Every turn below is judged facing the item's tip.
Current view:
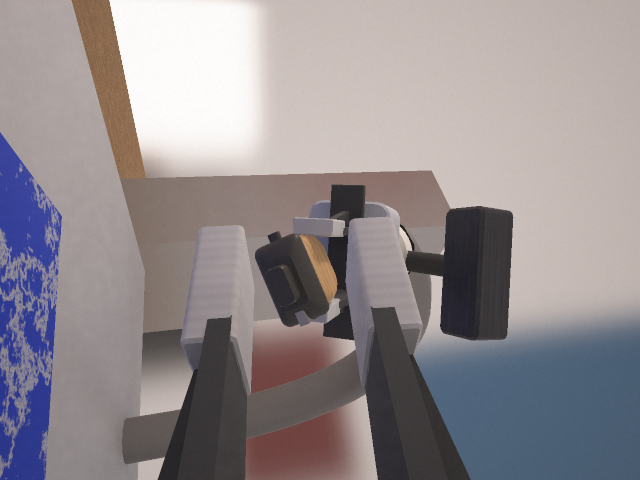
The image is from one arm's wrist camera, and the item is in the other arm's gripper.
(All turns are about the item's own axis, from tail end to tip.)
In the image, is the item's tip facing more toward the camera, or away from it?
Toward

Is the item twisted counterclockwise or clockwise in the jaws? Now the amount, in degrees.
26.0° counterclockwise
